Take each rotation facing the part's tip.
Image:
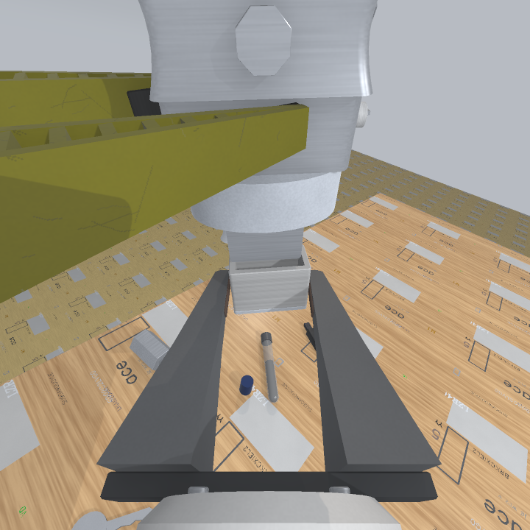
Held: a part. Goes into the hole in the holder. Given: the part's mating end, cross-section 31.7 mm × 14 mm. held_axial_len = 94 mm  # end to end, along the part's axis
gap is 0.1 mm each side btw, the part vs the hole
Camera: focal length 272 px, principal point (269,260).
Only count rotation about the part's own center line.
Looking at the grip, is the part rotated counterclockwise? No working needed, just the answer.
Yes
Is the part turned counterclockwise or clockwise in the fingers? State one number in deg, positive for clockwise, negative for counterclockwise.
-26.3
